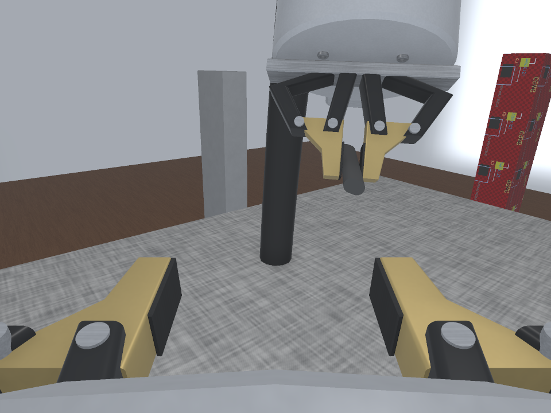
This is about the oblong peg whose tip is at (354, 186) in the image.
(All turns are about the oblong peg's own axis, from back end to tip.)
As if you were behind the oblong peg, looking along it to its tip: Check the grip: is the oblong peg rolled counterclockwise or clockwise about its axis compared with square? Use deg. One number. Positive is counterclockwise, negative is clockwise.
18
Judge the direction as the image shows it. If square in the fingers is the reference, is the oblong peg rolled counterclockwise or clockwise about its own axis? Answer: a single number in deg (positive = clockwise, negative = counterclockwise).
18
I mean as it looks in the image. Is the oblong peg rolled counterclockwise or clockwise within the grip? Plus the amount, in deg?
clockwise, 18°
